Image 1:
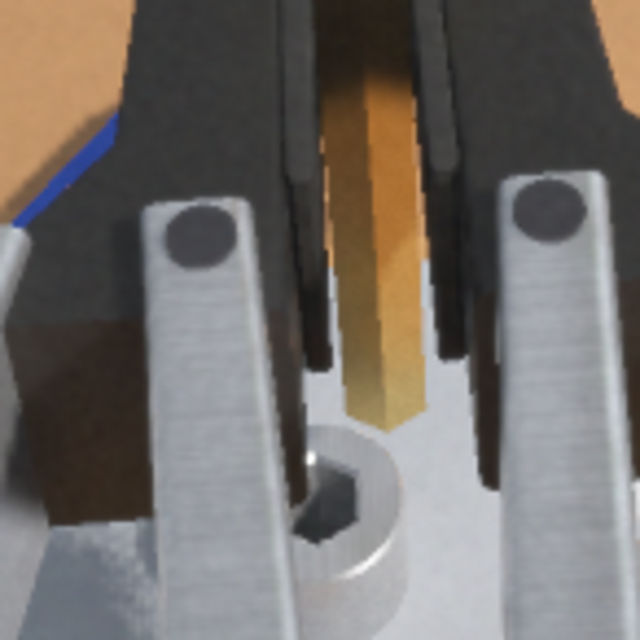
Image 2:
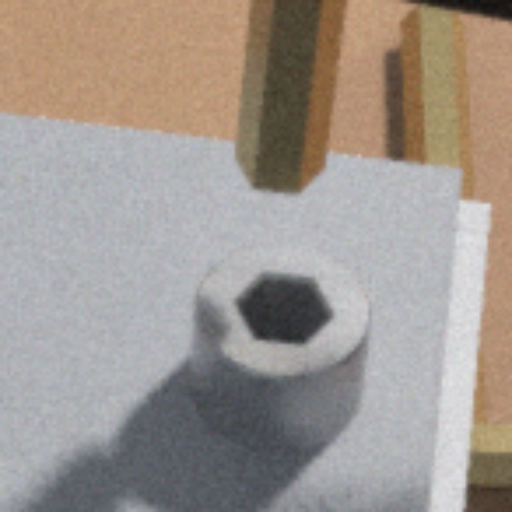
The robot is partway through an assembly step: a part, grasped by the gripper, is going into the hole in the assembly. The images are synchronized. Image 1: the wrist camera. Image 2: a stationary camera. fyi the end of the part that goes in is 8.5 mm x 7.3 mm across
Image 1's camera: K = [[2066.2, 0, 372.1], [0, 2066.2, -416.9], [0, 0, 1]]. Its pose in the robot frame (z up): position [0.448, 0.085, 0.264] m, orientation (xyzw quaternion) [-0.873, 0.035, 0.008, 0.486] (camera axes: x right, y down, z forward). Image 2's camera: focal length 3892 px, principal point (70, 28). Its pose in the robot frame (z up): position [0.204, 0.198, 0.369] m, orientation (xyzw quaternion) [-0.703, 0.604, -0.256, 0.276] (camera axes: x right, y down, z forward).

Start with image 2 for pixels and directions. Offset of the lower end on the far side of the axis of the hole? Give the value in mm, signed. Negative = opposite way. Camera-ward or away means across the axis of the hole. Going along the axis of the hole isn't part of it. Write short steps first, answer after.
Image 2: lower end at (279, 167), hole at (283, 308)
Image 1: lower end at (384, 395), hole at (315, 498)
Let g be the gap along the axis, d the offset away from image 2's camera, and s the offset to the right in image 2
s ≈ -1.7 mm
In image 2 it looks 13.0 mm out along the axis: 0.65 g + 0.76 d = 13.0
In image 1 it looks 7.2 mm across the axis (right is positive): 1.0 d - 0.03 s = 7.2
Solving: g = 11.6 mm, d = 7.1 mm
Answer: 7.1

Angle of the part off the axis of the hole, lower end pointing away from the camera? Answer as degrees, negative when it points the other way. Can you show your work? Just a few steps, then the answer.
If it were straight, the part would be seen about 42° from end-on
It's seen about 43° from end-on
Its tail end leans 43 - 42 = 1° away from the camera, so its lower end points towards the camera
Answer: -1

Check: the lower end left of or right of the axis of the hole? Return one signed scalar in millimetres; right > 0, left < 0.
-1.7
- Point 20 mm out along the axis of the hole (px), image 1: (301, 359)
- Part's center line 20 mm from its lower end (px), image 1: (375, 249)
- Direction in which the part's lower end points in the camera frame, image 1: [0.04, 0.84, 0.54]
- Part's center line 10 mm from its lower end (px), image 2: (287, 93)
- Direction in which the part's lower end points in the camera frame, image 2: [-0.04, 0.70, 0.71]
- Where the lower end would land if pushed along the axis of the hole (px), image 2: (271, 249)
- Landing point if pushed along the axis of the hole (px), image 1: (390, 474)

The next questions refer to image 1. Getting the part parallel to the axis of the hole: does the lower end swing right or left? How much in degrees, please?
0 deg

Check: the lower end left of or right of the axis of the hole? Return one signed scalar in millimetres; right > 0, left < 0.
7.2

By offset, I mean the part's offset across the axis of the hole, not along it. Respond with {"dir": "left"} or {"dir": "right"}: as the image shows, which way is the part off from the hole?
{"dir": "right"}
